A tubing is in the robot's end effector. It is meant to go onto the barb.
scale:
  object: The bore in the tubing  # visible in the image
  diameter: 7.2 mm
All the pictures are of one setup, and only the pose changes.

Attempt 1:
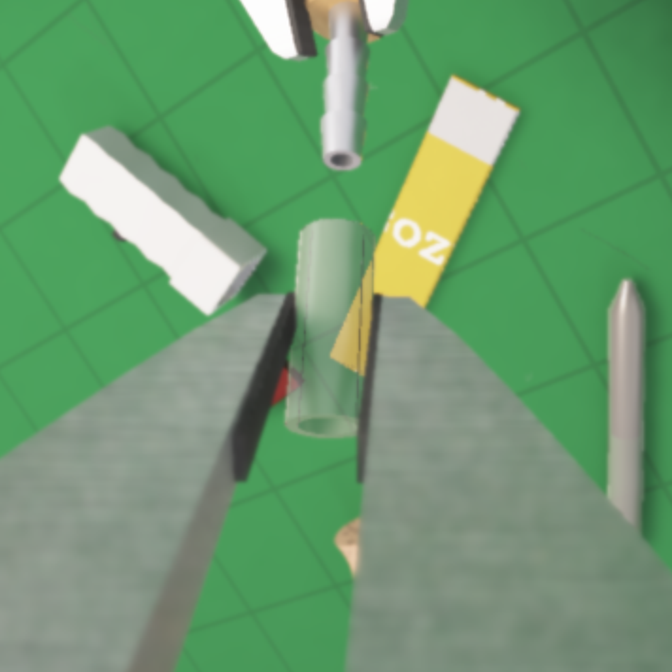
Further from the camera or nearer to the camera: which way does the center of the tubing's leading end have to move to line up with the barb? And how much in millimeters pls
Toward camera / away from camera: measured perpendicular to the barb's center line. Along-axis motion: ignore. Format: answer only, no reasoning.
0.0 mm
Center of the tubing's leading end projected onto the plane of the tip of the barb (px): (342, 160)
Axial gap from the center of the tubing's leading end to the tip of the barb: 12.1 mm

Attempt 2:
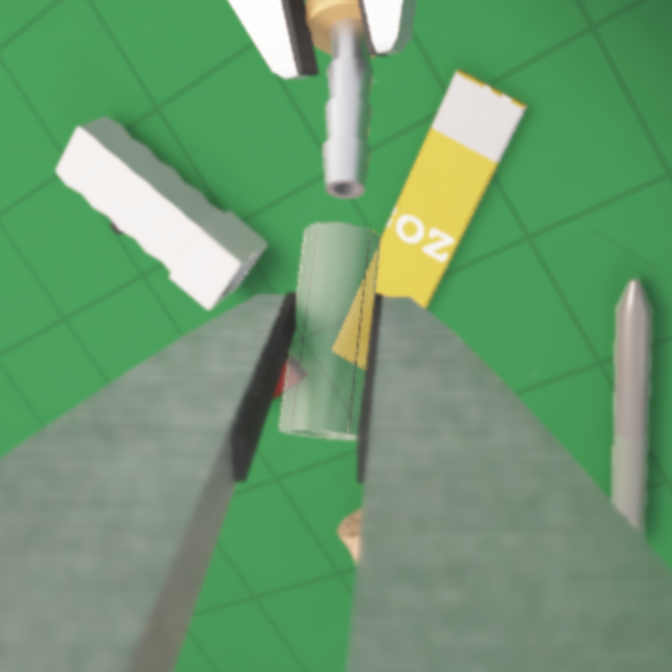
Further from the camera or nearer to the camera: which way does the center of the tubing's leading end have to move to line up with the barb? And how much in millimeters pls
0.0 mm
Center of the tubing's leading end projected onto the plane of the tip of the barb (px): (345, 189)
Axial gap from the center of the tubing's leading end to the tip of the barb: 6.7 mm

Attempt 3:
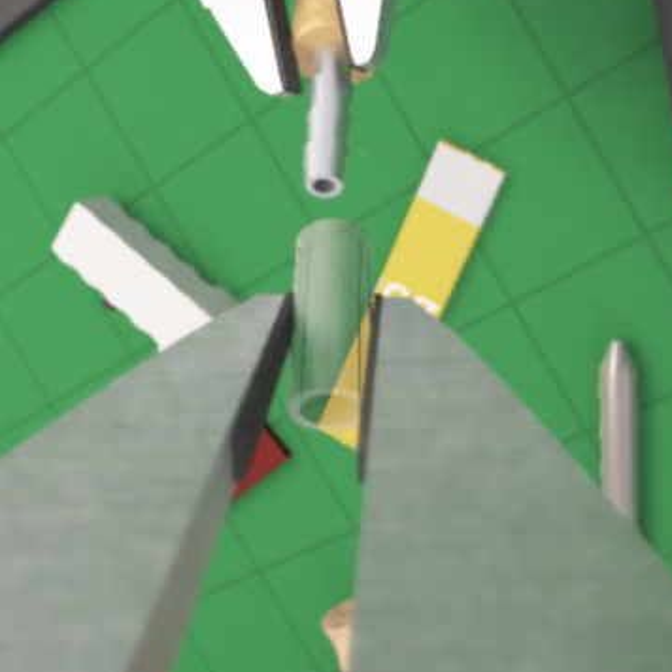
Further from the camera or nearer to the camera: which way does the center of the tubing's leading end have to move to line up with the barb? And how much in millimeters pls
Further, 0.3 mm
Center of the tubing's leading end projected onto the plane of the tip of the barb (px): (338, 186)
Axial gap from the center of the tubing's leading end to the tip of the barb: 9.7 mm

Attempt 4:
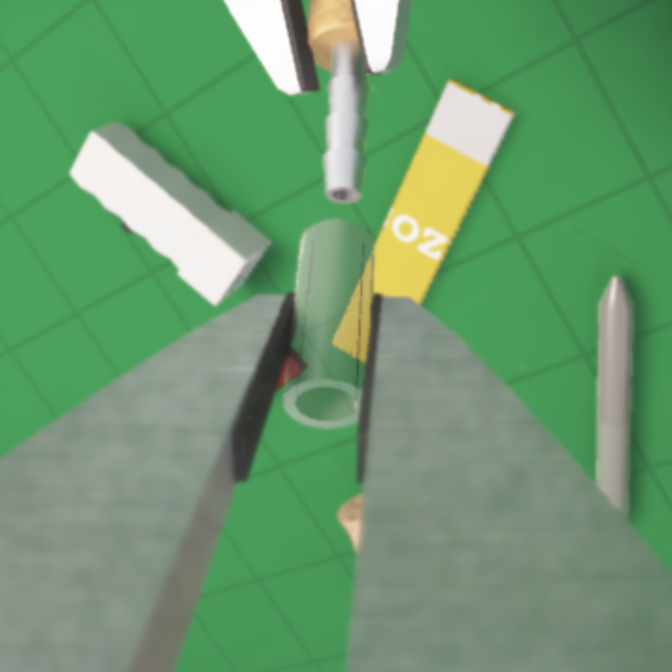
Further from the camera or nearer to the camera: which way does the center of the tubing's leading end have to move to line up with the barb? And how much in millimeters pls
Further, 8.0 mm
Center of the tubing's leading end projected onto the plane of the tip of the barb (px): (342, 169)
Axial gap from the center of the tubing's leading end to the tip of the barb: 11.8 mm

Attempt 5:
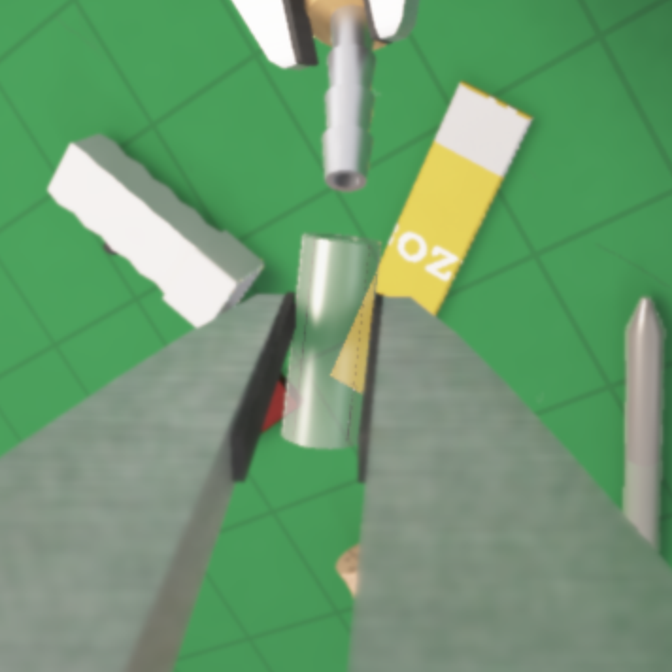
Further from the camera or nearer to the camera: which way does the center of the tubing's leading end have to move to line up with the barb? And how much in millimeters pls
Nearer, 4.2 mm
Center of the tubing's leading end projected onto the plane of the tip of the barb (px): (344, 197)
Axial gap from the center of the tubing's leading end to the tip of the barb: 6.0 mm

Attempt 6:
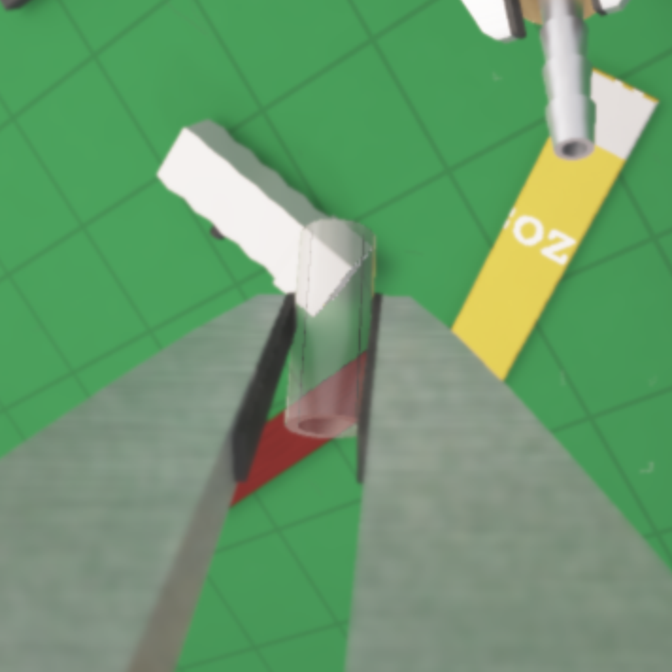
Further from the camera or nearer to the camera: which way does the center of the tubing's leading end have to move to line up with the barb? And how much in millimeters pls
Nearer, 8.4 mm
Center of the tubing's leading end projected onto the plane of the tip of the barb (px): (340, 186)
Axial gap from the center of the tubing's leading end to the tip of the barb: 7.8 mm
